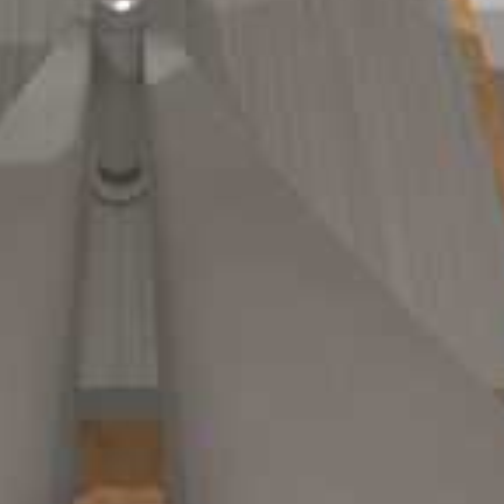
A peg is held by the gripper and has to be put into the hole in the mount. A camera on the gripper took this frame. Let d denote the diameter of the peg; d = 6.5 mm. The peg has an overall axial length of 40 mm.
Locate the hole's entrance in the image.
(120, 167)

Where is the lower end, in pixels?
(118, 156)

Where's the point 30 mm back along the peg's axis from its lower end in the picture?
(119, 33)

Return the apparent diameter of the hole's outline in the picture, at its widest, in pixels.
44 px

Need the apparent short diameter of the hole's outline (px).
38 px

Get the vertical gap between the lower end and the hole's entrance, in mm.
3 mm

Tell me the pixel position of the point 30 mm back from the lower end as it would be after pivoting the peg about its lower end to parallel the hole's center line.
(118, 33)

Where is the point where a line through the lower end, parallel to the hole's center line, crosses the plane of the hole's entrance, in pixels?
(118, 167)

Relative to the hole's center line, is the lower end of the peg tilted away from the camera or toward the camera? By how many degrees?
0.0°
